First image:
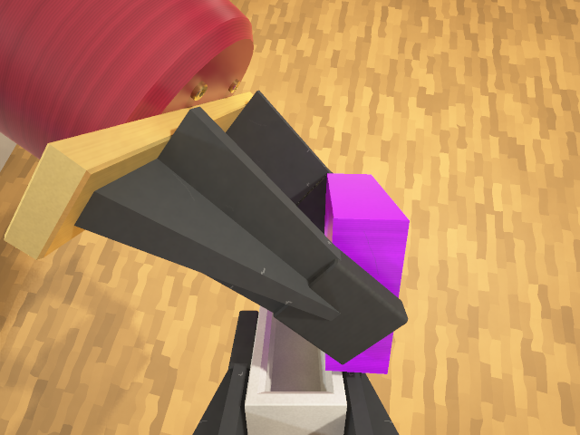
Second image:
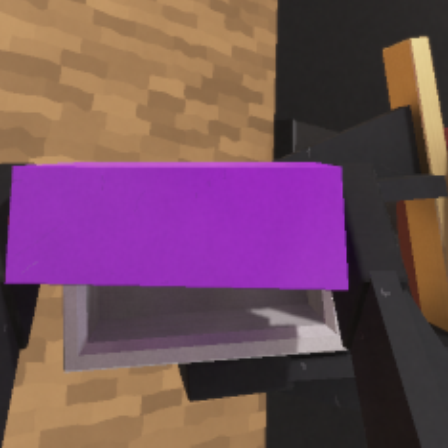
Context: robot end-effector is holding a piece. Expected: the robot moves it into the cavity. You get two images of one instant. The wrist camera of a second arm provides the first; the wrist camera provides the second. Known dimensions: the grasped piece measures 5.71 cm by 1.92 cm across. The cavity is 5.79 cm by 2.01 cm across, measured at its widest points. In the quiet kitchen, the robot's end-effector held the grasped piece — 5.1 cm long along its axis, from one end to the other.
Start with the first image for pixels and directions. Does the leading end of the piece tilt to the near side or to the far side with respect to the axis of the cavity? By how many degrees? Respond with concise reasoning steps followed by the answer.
Leading end at (347, 314)
50 mm back along its center line: (356, 193)
If it were straight, that would be at (359, 198)
The difference has a component of 5.8 px to the far side
At about 1.12 px/mm, that's 5.8 / 1.12 = 5.2 mm
Its back end leans asin(5.2 / 50) = 6° that way, so its leading end points to the near side
Answer: 6° to the near side
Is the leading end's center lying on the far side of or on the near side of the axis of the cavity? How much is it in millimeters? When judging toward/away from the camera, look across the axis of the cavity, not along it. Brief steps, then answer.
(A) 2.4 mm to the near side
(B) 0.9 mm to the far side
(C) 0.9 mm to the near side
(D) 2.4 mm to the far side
Leading end at (347, 314), cavity at (295, 319)
Gap along the axis ≈ 3.1 mm
Pushed straight in, it lands at (347, 319)
Its miss has a component of 4.4 px to the far side
Scale that way ≈ 1.82 px/mm
Offset = 4.4 / 1.82 = 2.4 mm
Answer: D
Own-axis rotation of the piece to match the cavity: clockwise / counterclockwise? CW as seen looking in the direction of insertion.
Counterclockwise
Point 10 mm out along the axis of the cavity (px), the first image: (295, 300)
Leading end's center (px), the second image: (197, 202)
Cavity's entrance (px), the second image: (204, 290)
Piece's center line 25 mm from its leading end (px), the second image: (187, 211)
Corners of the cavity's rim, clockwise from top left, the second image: (83, 255), (317, 238), (327, 326), (86, 345)
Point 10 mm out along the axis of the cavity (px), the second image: (205, 300)
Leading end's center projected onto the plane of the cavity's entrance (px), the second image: (197, 201)
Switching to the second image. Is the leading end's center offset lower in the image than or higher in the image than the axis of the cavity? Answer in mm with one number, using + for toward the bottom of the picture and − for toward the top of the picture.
-20.8
